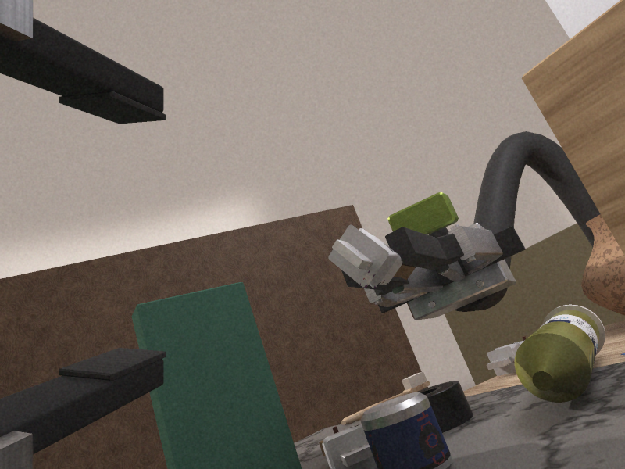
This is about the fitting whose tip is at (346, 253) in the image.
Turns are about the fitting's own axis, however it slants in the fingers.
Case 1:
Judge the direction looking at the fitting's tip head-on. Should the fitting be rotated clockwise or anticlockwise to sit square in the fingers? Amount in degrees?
29 degrees clockwise
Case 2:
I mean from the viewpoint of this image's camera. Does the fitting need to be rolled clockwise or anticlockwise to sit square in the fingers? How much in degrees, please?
29 degrees clockwise
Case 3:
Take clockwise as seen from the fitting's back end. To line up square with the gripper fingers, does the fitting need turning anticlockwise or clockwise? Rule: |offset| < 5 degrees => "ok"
Anticlockwise
